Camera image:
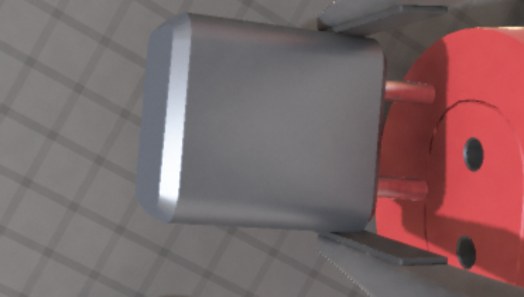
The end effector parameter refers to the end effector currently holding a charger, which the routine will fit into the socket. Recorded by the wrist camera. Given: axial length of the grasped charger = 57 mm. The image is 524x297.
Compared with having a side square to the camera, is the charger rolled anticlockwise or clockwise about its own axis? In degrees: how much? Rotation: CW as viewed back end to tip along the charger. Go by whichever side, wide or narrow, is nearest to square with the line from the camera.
2 degrees anticlockwise

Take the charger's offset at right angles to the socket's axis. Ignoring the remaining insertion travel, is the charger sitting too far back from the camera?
Yes.

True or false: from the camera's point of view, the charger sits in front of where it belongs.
False

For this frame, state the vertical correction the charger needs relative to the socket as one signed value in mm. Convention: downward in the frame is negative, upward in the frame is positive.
-12.1 mm

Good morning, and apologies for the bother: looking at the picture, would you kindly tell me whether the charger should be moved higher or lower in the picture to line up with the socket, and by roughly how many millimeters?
Lower, by 12.1 mm

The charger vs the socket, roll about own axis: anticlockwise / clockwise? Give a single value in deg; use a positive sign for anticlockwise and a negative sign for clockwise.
7

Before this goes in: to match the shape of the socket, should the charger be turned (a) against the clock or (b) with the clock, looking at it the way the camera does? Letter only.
b

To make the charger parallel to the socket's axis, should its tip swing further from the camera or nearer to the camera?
nearer

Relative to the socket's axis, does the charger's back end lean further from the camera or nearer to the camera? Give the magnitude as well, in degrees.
7 degrees nearer

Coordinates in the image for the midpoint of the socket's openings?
(469, 203)

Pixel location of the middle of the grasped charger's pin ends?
(426, 142)

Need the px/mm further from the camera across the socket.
3.1

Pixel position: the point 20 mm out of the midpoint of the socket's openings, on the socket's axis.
(371, 206)

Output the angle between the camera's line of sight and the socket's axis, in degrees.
57

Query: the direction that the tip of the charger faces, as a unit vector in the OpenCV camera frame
[0.95, 0.09, 0.29]

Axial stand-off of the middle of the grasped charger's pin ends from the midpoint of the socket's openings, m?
0.0036 m

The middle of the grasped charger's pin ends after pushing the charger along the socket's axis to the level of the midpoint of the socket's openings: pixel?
(443, 142)

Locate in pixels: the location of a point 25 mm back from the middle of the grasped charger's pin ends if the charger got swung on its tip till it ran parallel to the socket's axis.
(308, 143)
